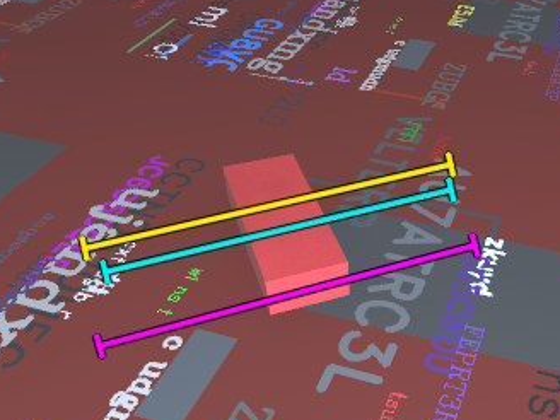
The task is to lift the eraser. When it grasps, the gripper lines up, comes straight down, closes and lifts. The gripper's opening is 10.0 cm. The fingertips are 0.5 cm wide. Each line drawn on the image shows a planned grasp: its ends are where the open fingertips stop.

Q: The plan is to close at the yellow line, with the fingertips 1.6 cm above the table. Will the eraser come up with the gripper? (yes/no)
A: no
